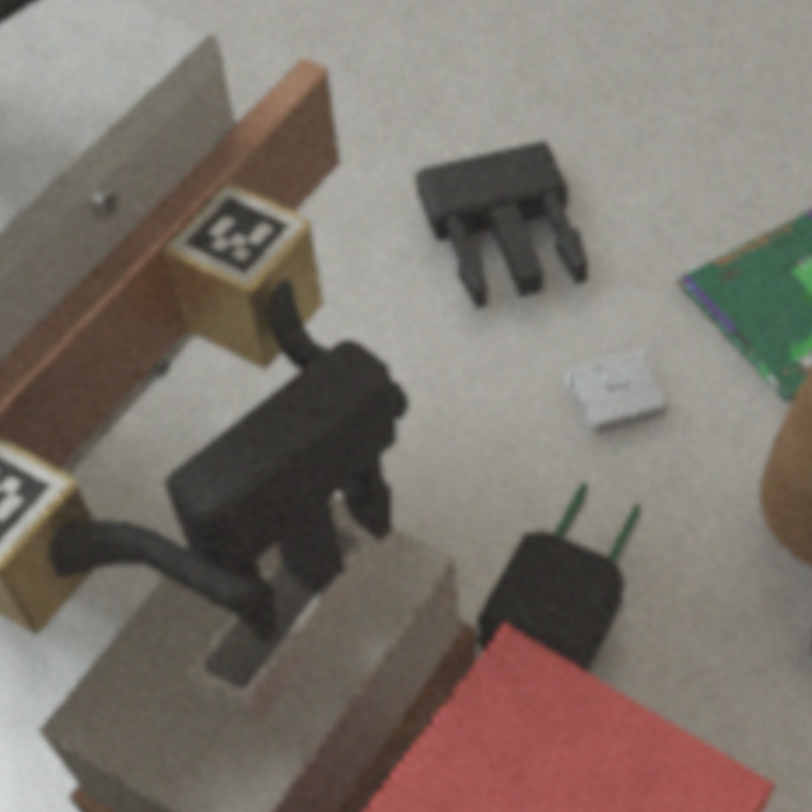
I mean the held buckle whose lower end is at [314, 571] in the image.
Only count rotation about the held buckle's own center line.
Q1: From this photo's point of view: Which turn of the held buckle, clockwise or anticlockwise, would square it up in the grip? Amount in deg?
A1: anticlockwise, 12.1 degrees
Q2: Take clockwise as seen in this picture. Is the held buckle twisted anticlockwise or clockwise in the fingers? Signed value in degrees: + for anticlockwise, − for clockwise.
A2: -12.1
